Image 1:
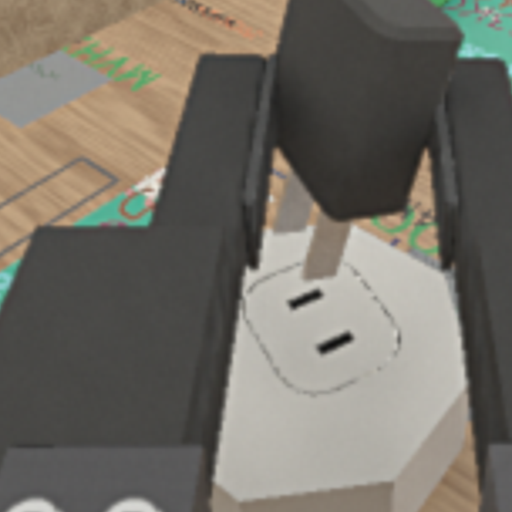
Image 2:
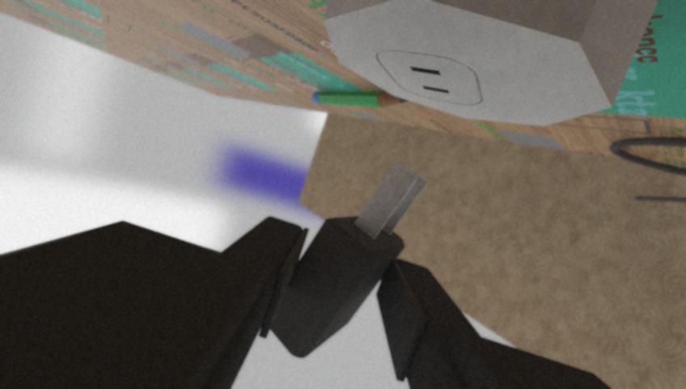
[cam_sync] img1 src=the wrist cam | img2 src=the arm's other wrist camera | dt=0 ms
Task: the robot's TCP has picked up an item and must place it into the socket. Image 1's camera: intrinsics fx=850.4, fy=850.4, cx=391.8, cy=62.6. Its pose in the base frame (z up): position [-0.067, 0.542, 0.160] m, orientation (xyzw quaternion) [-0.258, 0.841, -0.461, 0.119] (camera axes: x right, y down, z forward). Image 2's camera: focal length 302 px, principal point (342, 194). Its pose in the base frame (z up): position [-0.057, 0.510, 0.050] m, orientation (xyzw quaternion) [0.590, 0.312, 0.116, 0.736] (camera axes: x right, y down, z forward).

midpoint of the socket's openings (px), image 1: (320, 320)
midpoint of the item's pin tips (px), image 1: (302, 254)
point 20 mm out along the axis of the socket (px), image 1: (319, 248)
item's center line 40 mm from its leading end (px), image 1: (359, 58)
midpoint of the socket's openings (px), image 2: (430, 80)
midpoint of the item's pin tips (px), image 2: (413, 172)
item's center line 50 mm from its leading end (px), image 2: (313, 314)
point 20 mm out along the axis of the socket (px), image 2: (404, 152)
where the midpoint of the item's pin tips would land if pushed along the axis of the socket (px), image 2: (447, 78)
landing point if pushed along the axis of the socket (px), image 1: (305, 344)
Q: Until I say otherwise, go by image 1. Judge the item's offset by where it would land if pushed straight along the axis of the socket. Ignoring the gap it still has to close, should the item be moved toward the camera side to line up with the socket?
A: No
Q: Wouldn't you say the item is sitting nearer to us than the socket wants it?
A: Yes
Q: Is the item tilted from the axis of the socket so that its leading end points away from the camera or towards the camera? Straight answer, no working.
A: towards
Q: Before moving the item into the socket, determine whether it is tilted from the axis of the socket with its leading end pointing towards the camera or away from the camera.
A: towards
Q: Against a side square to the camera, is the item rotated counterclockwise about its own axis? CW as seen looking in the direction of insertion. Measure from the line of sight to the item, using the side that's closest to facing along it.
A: yes
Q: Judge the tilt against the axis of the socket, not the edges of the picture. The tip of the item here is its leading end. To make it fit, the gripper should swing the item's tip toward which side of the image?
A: Right
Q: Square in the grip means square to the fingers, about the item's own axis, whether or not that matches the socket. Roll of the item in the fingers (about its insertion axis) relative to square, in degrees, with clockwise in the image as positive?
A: -28.7°
